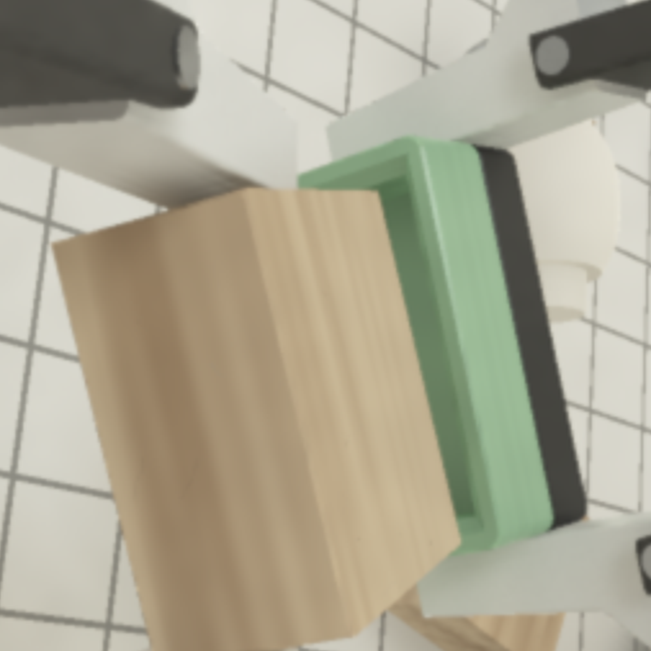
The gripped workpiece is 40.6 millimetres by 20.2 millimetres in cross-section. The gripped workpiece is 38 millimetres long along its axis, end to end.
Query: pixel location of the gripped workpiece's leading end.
(338, 386)

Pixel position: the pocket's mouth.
(357, 363)

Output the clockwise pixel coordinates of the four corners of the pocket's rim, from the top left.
(257, 221), (397, 173), (467, 518), (320, 543)

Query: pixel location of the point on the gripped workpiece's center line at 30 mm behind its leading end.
(233, 424)

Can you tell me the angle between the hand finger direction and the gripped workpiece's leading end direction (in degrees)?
9°

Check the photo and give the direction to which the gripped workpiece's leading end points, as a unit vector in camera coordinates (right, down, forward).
[0.31, -0.12, 0.94]

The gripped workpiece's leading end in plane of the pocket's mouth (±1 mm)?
No

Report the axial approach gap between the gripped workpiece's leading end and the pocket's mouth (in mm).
16.5 mm

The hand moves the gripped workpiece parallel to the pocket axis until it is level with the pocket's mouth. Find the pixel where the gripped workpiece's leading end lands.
(416, 377)

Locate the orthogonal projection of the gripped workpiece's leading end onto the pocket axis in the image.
(277, 370)

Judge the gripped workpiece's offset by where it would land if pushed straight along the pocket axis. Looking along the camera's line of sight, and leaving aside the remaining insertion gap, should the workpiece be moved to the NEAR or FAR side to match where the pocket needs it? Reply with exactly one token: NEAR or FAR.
FAR

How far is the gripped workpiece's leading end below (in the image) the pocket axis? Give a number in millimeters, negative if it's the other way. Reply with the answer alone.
2.5

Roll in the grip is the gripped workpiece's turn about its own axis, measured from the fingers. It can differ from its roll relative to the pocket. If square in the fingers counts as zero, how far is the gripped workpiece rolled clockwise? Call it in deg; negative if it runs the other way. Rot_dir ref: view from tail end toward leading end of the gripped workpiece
-11

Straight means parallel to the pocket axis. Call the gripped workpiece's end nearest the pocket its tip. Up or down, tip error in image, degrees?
Up 5°

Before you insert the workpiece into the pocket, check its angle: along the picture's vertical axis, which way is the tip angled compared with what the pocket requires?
Up

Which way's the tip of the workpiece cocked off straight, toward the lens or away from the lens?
Away

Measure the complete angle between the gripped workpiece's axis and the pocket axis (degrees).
16°
